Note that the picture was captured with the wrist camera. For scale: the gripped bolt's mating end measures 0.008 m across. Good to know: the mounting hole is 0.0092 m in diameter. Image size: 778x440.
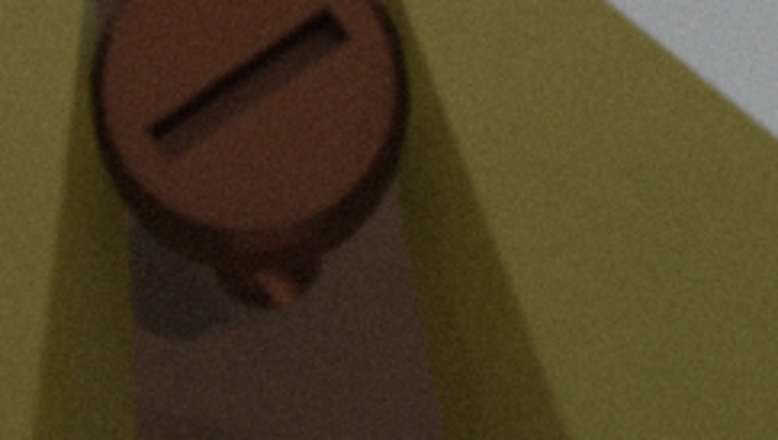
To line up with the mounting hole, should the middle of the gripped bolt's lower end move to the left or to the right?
Left

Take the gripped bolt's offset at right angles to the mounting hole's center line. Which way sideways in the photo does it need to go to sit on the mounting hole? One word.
left

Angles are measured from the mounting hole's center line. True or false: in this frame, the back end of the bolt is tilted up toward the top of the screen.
True

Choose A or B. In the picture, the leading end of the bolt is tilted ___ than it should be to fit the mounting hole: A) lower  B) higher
A

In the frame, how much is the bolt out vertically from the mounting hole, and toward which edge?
1.2 mm, toward the top edge

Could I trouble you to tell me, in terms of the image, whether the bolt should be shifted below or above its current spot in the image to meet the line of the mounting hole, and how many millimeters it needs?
Below, 1.2 mm

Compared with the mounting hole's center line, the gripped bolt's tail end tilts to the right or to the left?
Left

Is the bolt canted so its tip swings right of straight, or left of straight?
Right
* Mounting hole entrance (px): [183, 270]
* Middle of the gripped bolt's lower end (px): [265, 252]
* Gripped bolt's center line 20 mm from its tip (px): [259, 190]
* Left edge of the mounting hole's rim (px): [116, 270]
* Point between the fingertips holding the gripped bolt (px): [248, 88]
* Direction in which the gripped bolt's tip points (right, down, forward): [0.03, 0.40, 0.92]
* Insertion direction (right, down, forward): [-0.21, 0.28, 0.94]
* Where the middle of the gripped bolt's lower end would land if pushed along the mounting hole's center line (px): [262, 253]
